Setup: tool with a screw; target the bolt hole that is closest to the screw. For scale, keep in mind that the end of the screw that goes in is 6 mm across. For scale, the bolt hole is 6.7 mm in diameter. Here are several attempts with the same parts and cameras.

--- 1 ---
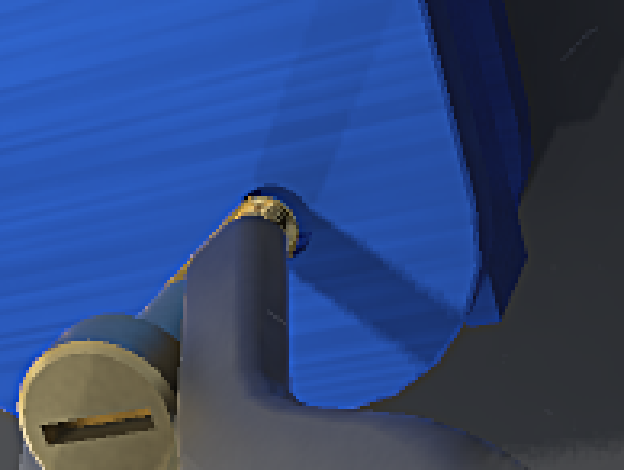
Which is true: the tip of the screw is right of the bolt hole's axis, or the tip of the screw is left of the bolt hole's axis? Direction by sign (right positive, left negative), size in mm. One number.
-0.2

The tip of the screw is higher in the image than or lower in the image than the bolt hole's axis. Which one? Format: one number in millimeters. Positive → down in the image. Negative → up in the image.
-0.2
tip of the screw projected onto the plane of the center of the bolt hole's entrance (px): (272, 221)
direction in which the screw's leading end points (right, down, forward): [0.28, -0.41, 0.87]

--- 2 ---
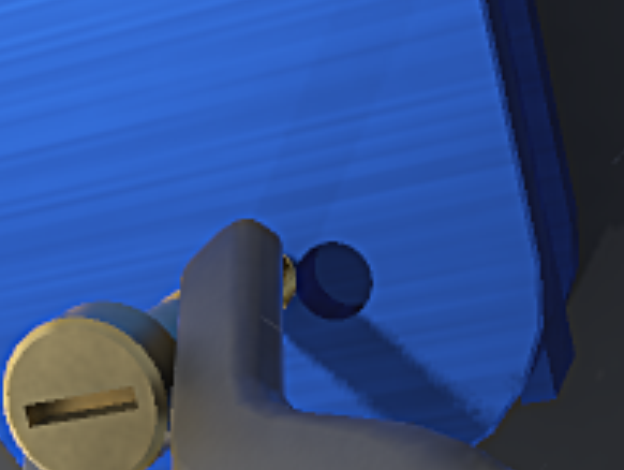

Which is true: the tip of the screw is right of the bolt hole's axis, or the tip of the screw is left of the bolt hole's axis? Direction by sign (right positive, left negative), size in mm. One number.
-5.9
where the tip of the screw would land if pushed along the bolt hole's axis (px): (265, 278)
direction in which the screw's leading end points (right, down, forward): [0.30, -0.27, 0.91]

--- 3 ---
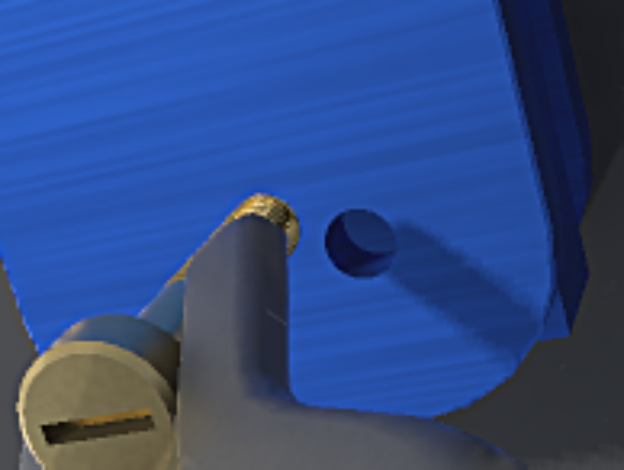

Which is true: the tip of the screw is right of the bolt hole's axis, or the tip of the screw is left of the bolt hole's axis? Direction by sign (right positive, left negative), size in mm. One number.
-5.3

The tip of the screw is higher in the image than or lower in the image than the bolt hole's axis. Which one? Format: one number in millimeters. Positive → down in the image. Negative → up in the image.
-5.2
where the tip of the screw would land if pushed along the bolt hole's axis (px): (304, 183)
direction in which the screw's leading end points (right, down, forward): [0.28, -0.41, 0.87]

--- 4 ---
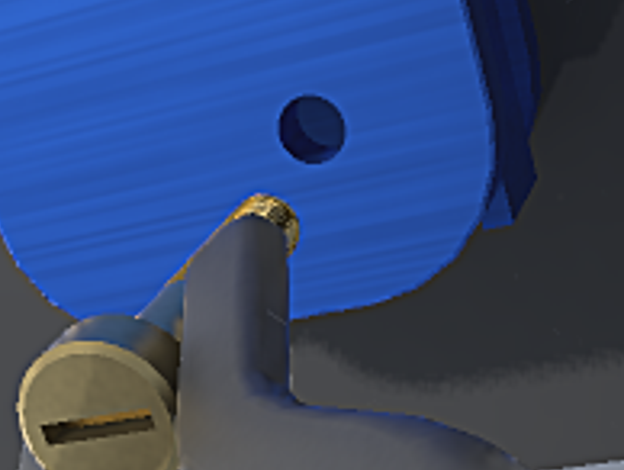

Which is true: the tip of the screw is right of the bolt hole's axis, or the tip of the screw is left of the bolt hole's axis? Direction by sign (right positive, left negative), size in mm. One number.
+2.1

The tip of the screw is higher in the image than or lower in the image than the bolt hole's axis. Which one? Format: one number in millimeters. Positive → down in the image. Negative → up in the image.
+2.7
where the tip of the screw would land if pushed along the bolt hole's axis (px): (332, 159)
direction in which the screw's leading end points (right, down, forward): [0.28, -0.41, 0.87]

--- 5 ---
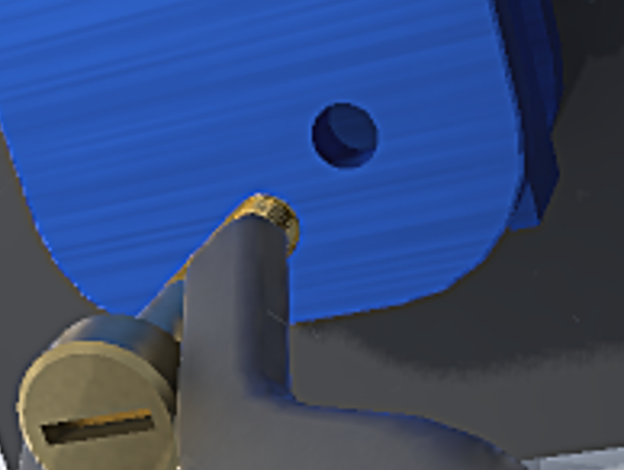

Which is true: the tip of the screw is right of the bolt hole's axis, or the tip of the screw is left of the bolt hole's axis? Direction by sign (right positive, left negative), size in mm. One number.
0.0

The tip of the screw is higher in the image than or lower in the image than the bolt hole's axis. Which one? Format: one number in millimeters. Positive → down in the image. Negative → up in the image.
0.0
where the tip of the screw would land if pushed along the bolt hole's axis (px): (344, 136)
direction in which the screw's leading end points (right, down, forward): [0.28, -0.41, 0.87]

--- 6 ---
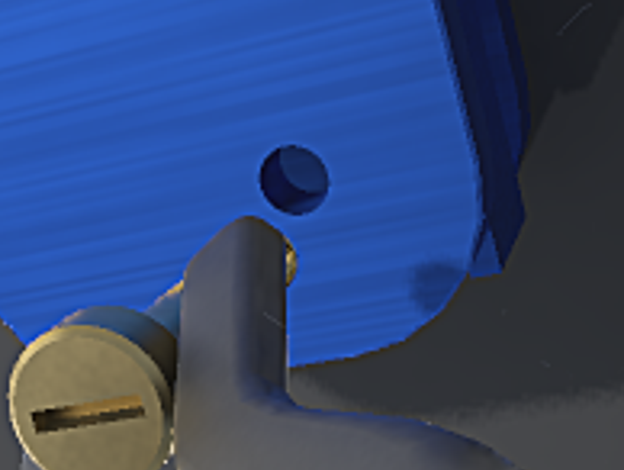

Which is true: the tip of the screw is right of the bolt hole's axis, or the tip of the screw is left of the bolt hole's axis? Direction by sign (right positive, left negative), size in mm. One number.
+1.9

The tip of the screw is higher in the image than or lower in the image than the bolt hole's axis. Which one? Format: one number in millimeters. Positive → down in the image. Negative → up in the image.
+1.8
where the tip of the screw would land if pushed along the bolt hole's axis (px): (313, 201)
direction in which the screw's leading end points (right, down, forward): [0.29, -0.32, 0.90]

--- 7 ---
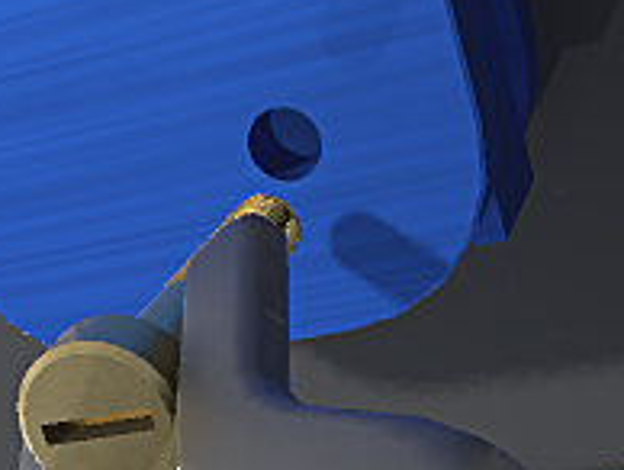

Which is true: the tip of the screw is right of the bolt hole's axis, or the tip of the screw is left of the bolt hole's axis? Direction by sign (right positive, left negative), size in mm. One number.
+0.8

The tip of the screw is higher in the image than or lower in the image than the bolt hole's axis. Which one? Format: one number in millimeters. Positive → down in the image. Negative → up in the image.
+4.5
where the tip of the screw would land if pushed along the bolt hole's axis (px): (293, 195)
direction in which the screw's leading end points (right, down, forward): [0.28, -0.41, 0.87]

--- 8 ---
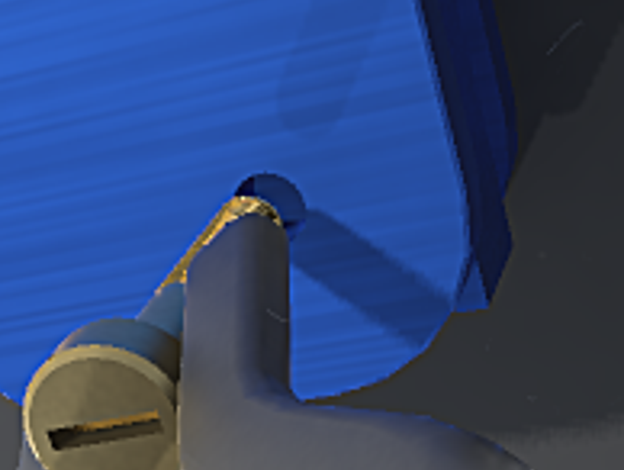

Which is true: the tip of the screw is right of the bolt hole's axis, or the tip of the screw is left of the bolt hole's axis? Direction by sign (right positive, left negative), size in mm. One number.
-0.2

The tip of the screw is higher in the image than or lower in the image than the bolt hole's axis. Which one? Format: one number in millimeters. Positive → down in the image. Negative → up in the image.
-0.1
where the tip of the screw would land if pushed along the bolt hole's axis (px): (266, 209)
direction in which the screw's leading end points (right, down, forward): [0.24, -0.42, 0.88]
